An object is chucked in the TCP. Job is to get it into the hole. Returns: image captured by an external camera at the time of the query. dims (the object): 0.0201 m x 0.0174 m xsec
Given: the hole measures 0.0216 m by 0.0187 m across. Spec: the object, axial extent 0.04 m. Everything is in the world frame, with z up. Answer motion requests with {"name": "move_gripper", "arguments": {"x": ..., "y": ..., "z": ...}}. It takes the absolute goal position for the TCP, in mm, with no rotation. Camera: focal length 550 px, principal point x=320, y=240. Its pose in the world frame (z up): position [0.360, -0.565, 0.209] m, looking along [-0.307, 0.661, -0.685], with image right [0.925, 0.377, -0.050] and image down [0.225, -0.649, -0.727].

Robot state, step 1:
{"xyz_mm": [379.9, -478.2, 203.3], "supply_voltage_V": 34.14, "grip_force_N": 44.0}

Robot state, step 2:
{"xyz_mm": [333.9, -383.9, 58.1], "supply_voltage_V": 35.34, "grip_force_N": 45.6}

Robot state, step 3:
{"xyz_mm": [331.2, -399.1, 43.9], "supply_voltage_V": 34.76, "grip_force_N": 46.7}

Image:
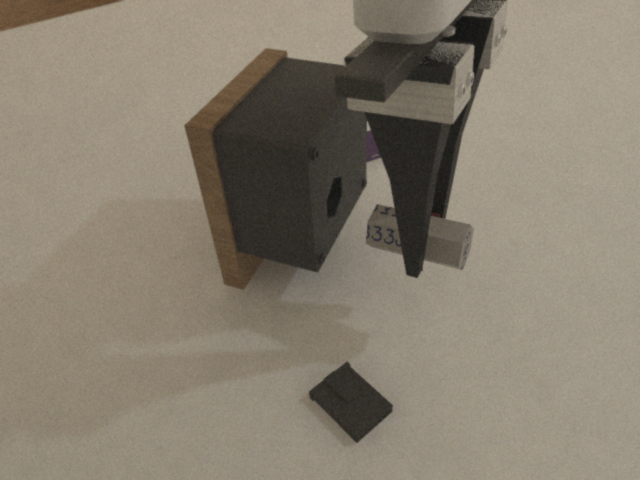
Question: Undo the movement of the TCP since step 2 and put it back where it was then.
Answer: {"name": "move_gripper", "arguments": {"x": 333.9, "y": -383.9, "z": 58.1}}
